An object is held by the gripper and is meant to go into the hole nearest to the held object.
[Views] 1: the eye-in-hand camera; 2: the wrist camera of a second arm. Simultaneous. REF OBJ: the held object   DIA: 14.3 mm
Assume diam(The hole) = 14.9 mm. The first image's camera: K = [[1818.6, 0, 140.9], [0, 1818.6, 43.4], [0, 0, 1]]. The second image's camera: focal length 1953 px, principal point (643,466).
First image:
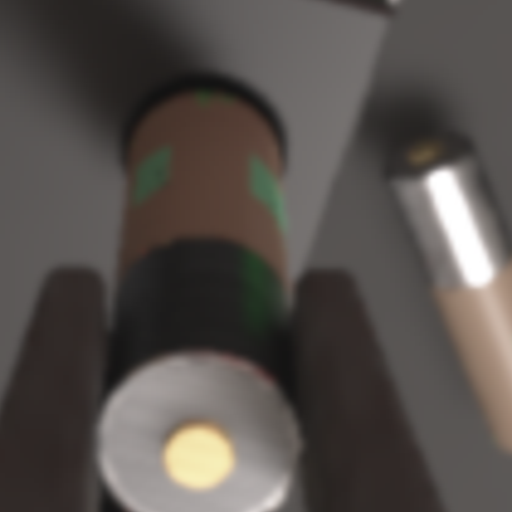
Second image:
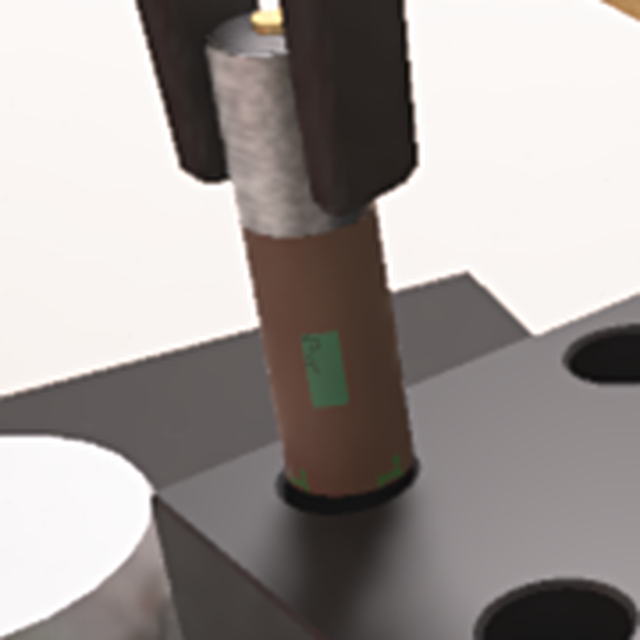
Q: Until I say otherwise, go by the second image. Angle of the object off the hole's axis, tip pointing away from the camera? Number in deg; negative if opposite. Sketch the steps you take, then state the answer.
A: If it were straight, the object would be seen about 61° from end-on
It's seen about 60° from end-on
Its rear end leans 61 - 60 = 1° nearer to the camera, so its tip points further from the camera
Answer: 1
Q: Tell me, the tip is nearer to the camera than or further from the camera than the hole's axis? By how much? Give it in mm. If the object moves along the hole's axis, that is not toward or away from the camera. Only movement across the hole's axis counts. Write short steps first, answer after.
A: The second image: tip at (351,464), hole at (347,475)
The first image: tip at (204,162), hole at (203,150)
Let g be the gap along the axis, d the offset away from the second image's camera, and s the offset to the right in the second image
s ≈ 0.6 mm
In the second image it looks 1.2 mm out along the axis: 0.87 g + 0.5 d = 1.2
In the first image it looks 0.0 mm across the axis (right is positive): 0.73 d - 0.68 s = 0.0
Solving: g = 1.1 mm, d = 0.6 mm
Answer: Further, 0.6 mm
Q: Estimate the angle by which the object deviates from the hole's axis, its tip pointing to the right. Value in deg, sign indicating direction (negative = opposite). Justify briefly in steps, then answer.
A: Tip at (351,464)
50 mm back along its center line: (277,28)
If it were straight, that would be at (272,27)
The difference has a component of 5.1 px to the right
At about 10.31 px/mm, that's 5.1 / 10.31 = 0.5 mm
Its rear end leans asin(0.5 / 50) = 1° that way, so its tip points to the left
Answer: -1
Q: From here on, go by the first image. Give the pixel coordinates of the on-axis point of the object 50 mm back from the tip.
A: (198,447)
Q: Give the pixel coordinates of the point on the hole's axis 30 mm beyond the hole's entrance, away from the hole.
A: (206,295)
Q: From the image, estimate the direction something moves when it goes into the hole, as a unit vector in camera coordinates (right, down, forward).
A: [0.02, -0.33, 0.94]
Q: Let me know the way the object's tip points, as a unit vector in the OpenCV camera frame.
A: [0.04, -0.33, 0.94]
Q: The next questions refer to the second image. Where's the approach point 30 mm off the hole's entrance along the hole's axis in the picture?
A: (302,228)
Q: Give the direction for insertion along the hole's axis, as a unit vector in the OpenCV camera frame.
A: [0.08, 0.86, 0.51]
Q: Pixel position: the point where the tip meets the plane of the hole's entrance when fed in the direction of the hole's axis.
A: (352,472)
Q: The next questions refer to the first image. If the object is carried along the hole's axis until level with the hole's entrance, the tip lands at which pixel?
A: (203,157)
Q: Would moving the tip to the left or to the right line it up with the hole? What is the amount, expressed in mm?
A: 0.0 mm
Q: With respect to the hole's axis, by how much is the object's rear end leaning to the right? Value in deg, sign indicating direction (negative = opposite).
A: -1
